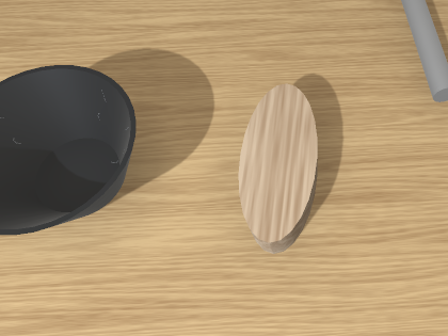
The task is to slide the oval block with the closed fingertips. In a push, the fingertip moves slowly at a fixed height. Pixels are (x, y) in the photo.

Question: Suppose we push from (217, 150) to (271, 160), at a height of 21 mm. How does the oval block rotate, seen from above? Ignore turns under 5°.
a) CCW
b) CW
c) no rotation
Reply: c
